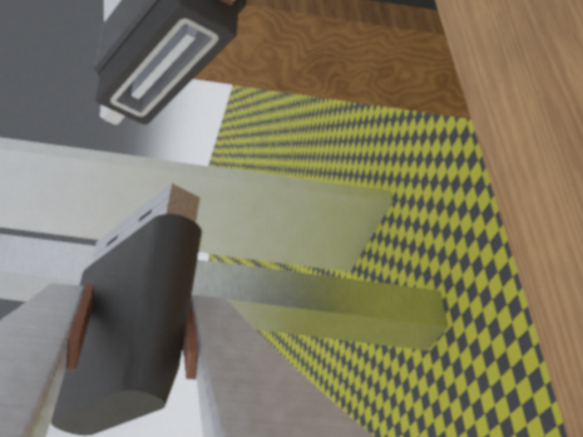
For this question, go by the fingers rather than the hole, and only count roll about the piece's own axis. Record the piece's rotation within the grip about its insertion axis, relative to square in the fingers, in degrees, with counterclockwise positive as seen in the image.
-29°
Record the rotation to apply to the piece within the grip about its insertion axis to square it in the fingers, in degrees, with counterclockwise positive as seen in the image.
+29°
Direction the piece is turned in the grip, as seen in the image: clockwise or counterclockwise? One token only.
clockwise
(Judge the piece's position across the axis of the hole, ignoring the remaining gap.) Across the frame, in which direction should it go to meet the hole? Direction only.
left
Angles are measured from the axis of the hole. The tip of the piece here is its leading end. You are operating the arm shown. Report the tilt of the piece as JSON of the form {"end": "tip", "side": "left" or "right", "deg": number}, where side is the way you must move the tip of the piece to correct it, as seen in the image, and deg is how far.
{"end": "tip", "side": "left", "deg": 4}
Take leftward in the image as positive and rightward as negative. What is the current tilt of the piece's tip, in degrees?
-4°
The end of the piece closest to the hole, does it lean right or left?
It leans right.
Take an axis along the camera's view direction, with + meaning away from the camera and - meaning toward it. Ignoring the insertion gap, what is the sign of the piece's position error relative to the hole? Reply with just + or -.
+
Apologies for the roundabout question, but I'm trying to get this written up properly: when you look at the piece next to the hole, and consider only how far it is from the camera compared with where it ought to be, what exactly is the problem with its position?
It's too far from the camera
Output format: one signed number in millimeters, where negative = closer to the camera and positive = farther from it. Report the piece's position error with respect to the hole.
2.1
